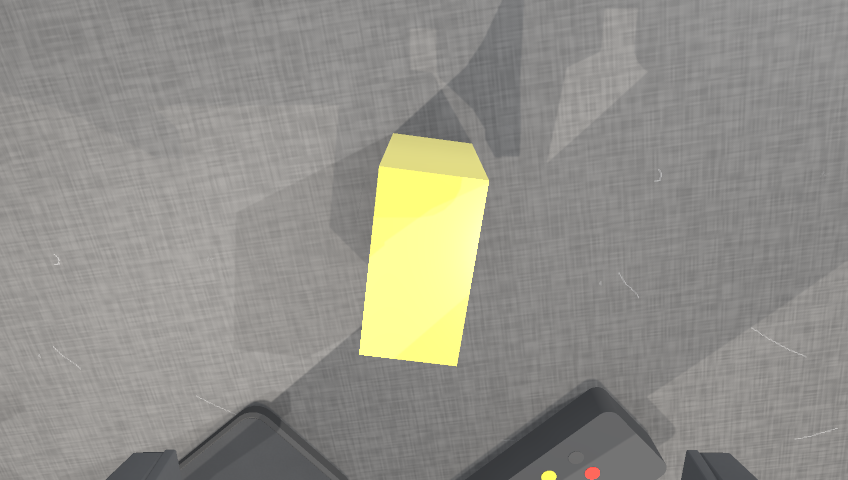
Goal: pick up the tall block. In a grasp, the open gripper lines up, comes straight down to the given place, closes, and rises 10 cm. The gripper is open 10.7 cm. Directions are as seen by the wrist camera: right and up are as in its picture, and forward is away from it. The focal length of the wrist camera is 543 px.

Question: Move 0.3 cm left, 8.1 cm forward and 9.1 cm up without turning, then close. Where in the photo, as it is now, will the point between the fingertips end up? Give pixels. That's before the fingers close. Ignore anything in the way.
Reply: [418, 122]

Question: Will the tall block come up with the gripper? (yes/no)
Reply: no

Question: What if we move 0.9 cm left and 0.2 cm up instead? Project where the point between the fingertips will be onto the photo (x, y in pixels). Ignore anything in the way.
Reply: [389, 460]

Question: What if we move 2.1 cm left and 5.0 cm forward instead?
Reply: [360, 399]

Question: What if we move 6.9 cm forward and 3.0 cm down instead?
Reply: [427, 470]
